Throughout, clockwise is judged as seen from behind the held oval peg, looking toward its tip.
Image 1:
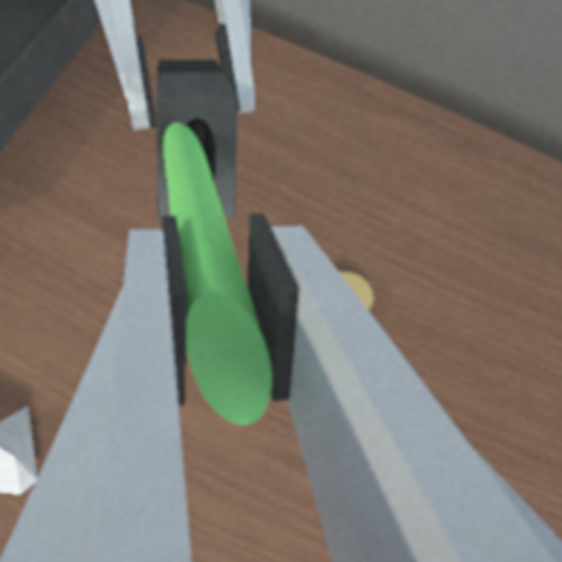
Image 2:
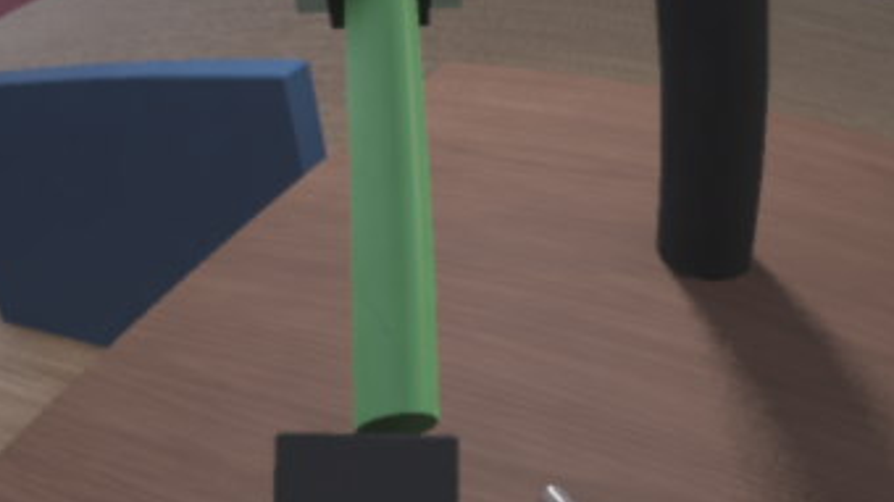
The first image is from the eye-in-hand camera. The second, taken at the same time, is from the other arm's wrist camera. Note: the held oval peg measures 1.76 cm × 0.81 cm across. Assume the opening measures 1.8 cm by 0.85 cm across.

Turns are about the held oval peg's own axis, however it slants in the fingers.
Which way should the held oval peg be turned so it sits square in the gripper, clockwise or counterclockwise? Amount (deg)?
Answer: Clockwise, 17°
